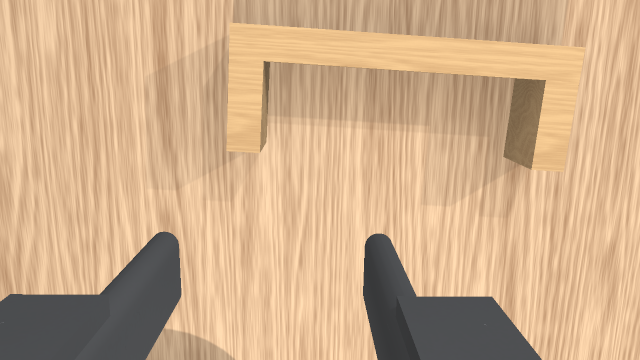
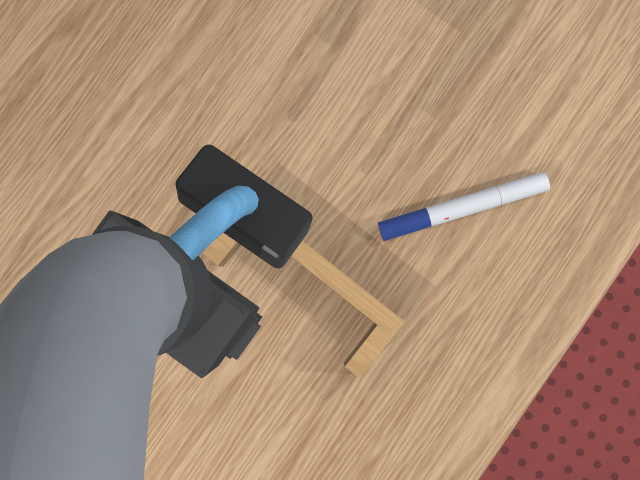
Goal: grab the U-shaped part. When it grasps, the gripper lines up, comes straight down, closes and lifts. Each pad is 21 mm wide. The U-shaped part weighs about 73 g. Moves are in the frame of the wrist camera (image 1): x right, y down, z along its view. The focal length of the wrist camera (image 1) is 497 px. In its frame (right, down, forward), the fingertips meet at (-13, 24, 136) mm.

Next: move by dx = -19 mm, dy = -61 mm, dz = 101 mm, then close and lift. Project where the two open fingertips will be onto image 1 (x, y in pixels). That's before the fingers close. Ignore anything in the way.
(199, 102) and (304, 103)

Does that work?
Yes

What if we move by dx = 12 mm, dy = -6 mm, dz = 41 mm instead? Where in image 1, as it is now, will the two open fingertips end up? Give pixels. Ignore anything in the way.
(245, 230) and (385, 231)

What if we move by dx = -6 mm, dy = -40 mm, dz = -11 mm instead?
(142, 115) and (341, 118)

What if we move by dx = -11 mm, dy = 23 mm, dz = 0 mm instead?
(138, 352) and (321, 352)

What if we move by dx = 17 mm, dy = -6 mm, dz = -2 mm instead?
(243, 245) and (427, 246)

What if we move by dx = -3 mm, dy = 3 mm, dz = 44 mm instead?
(205, 253) and (343, 254)

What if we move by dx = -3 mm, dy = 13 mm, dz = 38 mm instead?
(202, 286) and (345, 286)

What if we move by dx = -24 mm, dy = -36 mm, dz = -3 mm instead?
(88, 136) and (275, 138)

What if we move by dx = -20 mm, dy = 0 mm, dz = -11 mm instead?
(88, 275) and (287, 277)
